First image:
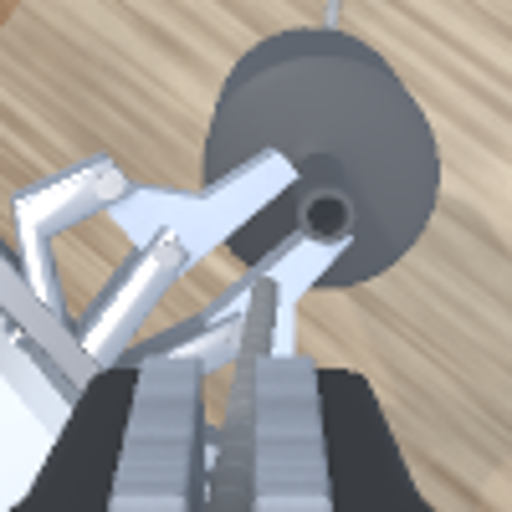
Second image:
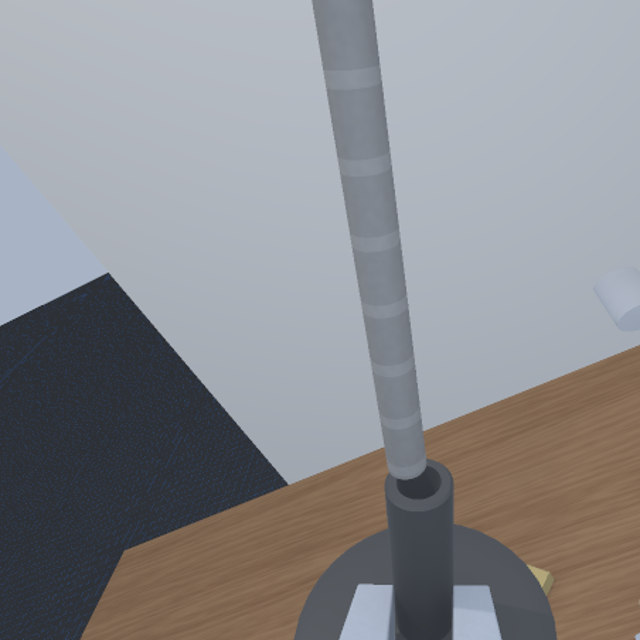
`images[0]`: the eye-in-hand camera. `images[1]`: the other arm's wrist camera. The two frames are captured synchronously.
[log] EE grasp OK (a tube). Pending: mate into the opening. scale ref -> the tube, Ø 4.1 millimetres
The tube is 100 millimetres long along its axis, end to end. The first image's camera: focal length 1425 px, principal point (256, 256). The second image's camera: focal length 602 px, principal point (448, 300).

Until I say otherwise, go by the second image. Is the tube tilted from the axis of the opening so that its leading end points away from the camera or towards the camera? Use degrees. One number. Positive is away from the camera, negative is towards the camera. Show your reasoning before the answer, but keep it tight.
If it were straight, the tube would be seen about 44° from end-on
It's seen about 45° from end-on
Its rear end leans 45 - 44 = 1° away from the camera, so its leading end points towards the camera
So: -1

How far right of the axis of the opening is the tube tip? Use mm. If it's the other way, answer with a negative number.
-1.3

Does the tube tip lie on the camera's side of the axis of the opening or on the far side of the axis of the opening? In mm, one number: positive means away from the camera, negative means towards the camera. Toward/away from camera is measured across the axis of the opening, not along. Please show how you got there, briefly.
The second image: leading end at (407, 464), opening at (418, 481)
The first image: leading end at (265, 289), opening at (327, 215)
Let g be the gap along the axis, d the offset away from the second image's camera, and s the offset to the right in the second image
s ≈ -1.3 mm
In the second image it looks 1.8 mm out along the axis: 0.68 g + 0.74 d + 0.01 s = 1.8
In the first image it looks -10.8 mm across the axis (right is positive): 0.82 d + 0.57 s = -10.8
Solving: g = 16.0 mm, d = -12.3 mm
So: -12.3

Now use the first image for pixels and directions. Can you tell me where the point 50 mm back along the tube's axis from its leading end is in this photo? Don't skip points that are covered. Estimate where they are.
(250, 382)

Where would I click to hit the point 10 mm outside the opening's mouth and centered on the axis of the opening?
(329, 229)

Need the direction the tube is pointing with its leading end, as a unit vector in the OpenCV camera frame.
[0.04, -0.19, 0.98]

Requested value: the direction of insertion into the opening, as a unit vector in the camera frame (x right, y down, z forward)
[0.01, -0.24, 0.97]

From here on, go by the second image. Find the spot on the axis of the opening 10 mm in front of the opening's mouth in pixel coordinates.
(416, 426)

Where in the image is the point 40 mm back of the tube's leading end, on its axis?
(351, 62)

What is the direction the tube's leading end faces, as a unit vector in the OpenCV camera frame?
[0.07, 0.86, 0.50]

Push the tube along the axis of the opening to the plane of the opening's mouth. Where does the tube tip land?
(413, 560)

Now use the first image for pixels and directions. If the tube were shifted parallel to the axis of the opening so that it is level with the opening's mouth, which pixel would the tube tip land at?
(266, 263)
